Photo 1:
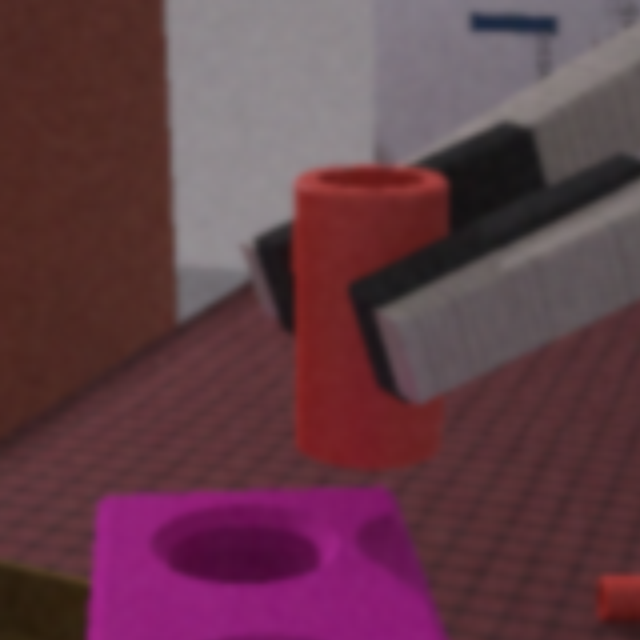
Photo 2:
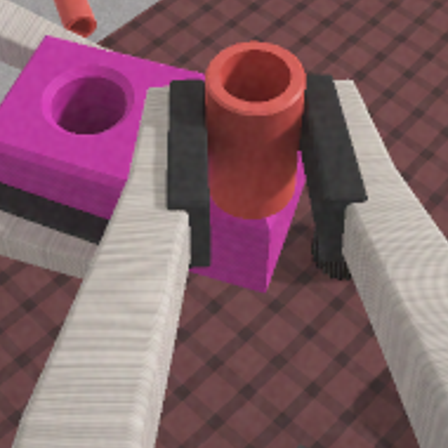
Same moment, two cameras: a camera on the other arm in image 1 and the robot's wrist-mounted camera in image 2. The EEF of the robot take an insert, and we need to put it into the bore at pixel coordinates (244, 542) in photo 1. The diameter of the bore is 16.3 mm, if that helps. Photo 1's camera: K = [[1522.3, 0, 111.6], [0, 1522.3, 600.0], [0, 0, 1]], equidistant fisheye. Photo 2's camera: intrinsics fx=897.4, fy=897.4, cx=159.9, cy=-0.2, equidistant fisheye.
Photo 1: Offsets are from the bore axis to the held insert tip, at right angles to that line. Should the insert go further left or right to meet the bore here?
left

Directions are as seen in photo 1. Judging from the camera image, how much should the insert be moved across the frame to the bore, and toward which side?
13.2 mm toward the left

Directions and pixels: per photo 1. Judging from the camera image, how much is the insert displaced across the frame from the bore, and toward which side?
13.2 mm toward the right

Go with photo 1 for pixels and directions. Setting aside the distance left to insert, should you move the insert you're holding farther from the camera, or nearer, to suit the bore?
Nearer
